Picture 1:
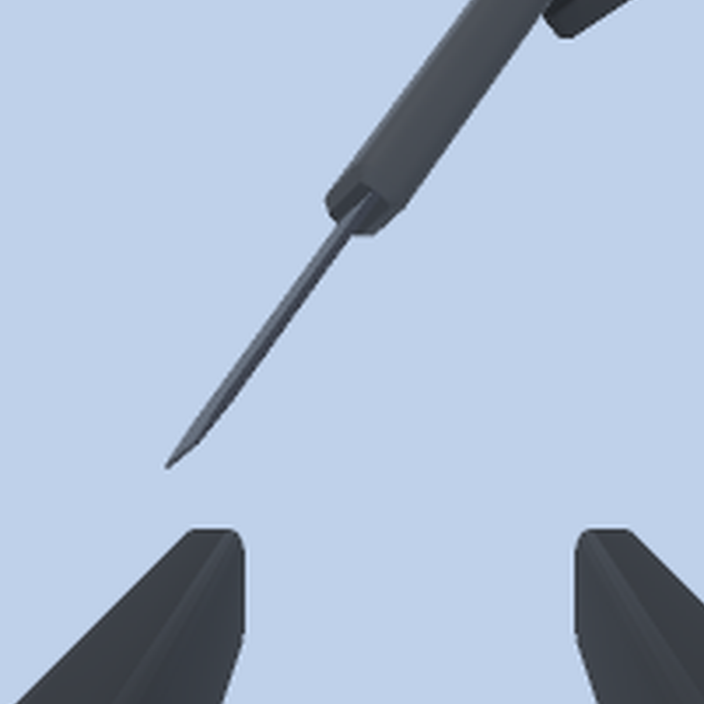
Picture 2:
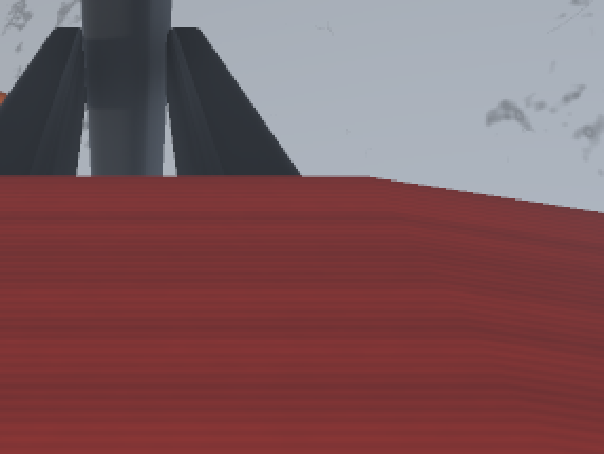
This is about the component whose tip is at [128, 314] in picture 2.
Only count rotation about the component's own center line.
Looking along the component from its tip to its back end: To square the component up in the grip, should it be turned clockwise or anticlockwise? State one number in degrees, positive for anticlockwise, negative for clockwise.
-17.0

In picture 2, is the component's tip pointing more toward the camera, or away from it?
away

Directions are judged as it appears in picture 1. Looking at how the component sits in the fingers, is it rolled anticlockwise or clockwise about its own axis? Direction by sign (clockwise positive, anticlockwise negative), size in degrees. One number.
-17.0

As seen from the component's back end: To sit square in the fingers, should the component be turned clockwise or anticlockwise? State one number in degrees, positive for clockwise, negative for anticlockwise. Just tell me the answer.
-17.0
